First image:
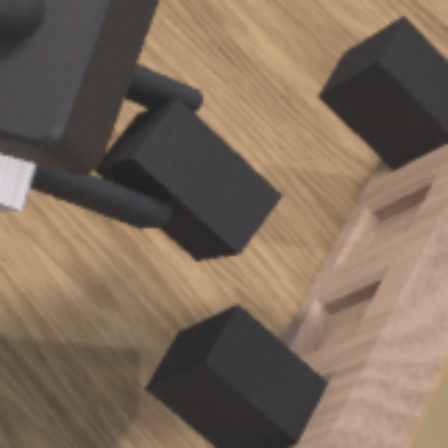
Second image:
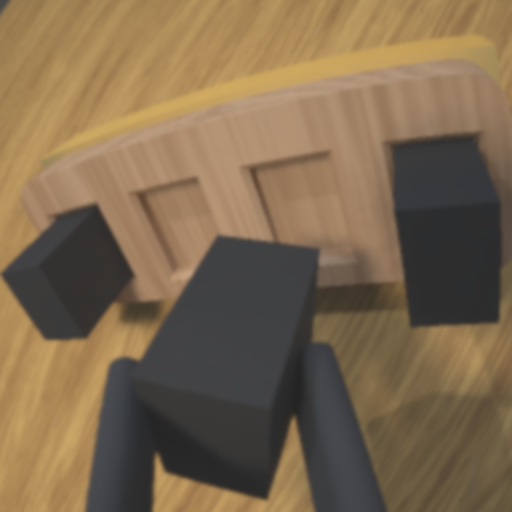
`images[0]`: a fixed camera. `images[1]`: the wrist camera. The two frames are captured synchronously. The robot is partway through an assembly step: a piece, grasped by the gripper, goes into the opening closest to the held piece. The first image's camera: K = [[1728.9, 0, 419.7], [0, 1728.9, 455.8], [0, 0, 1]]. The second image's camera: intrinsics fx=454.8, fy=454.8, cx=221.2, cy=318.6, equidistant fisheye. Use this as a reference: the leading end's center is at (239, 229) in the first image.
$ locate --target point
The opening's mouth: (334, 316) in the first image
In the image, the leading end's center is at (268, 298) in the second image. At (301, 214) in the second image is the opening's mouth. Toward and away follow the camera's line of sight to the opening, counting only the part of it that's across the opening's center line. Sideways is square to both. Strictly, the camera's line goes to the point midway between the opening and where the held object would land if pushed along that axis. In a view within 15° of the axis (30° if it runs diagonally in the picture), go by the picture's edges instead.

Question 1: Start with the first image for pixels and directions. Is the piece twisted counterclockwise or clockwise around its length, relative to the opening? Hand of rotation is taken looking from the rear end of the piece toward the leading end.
Clockwise
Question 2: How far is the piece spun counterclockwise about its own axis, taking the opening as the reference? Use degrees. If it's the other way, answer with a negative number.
-16.7
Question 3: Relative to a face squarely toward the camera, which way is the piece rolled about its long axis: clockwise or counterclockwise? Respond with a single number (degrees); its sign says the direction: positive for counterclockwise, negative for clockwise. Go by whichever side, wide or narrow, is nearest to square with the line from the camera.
19.8
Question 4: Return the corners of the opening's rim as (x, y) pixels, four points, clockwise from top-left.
(317, 301), (383, 272), (352, 331), (285, 359)
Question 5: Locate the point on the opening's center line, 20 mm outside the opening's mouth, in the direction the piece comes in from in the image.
(288, 274)
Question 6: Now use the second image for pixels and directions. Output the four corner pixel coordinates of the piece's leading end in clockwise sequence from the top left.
(217, 234), (320, 248), (311, 353), (226, 337)
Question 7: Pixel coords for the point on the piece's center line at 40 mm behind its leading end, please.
(210, 439)
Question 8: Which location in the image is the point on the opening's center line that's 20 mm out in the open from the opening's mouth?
(287, 250)
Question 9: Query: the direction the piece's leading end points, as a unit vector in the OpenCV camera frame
[0.32, -0.66, 0.68]
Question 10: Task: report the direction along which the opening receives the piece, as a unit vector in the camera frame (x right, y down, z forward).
[0.32, -0.66, 0.68]
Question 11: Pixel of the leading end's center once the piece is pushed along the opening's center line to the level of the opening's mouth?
(301, 214)
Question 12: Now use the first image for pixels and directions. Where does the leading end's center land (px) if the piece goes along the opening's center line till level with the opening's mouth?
(334, 316)
